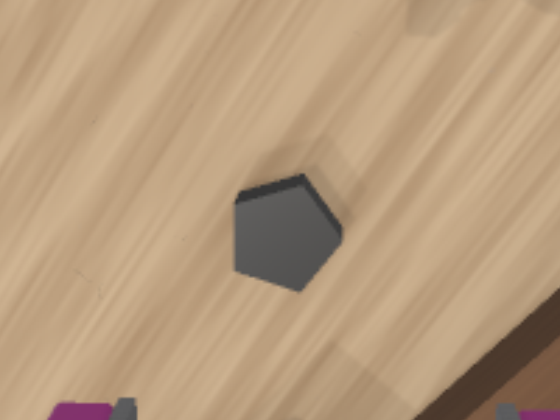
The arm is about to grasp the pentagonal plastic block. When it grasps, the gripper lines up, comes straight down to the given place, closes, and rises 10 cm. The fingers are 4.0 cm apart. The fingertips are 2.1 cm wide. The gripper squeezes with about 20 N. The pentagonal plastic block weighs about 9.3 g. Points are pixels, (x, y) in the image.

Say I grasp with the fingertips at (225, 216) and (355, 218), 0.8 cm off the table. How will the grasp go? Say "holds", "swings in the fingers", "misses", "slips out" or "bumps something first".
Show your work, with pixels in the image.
Way in: clear.
The fingers overlap it by 0.5 cm from their tips.
Width at the pads: 3.2 cm
Once gripped, the pads press on it head-on.
Weight: about 9.3 g
Center of mass: (283, 232), 0.5 cm horizontally from the middle of where it's gripped
The pads can hold that.
Answer: holds
